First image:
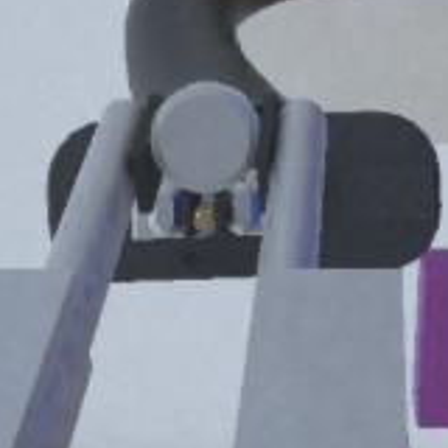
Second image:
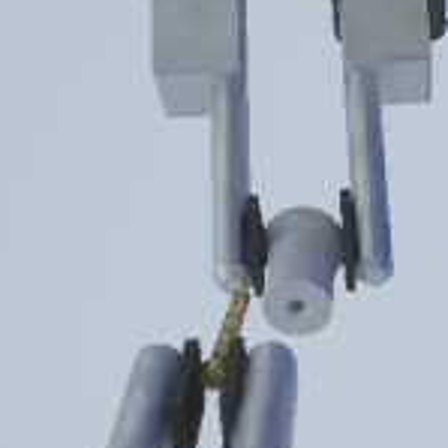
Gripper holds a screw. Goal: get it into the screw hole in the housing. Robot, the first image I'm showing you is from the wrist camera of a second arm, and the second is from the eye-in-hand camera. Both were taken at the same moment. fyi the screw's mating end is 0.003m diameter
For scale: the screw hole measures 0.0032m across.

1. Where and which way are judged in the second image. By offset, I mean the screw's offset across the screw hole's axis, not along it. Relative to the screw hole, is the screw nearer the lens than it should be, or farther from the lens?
Nearer
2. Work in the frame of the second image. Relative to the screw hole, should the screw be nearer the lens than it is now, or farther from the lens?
Farther
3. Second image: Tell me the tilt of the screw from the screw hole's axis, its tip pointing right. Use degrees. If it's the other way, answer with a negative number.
5
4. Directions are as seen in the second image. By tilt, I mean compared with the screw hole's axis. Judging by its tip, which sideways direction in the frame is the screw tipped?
Right
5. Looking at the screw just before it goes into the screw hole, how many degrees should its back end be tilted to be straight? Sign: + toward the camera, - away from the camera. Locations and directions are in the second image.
-5°
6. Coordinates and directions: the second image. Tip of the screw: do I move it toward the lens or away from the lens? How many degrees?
Toward the lens, 5°
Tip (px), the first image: x=201, y=222
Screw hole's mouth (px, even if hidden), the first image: x=217, y=123
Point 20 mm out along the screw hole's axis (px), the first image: x=226, y=112
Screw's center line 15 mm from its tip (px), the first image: x=204, y=217
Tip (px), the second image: x=242, y=295
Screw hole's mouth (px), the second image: x=297, y=308
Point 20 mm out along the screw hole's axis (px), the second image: x=290, y=378
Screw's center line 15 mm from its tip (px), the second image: x=225, y=345
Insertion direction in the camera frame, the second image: [-0.02, -0.63, 0.78]
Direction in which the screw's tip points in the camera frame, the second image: [0.05, -0.54, 0.84]
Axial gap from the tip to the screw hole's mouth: 24.3 mm
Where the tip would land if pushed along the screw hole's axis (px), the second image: x=255, y=212
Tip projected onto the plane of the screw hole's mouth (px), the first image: x=188, y=249
